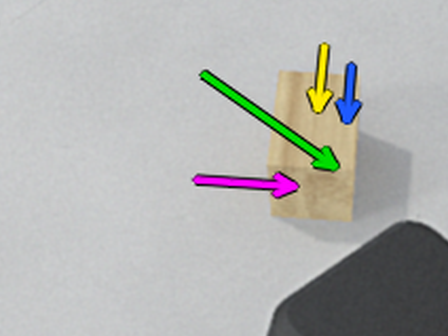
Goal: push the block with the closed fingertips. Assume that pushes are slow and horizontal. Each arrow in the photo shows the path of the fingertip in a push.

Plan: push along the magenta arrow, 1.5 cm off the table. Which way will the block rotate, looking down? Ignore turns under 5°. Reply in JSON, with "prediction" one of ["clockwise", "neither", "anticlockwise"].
{"prediction": "anticlockwise"}
